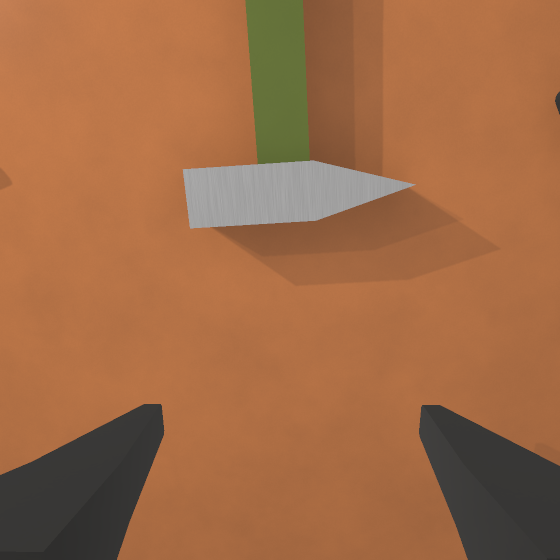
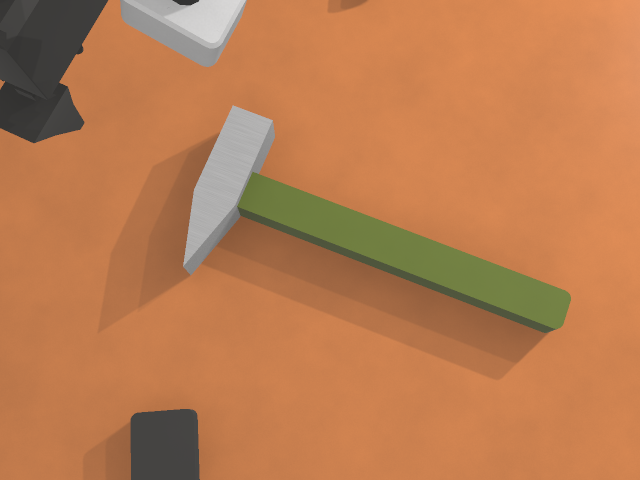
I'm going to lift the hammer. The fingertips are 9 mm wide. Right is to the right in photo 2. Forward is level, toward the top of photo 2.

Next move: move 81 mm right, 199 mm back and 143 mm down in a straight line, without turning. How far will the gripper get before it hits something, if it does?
All the way
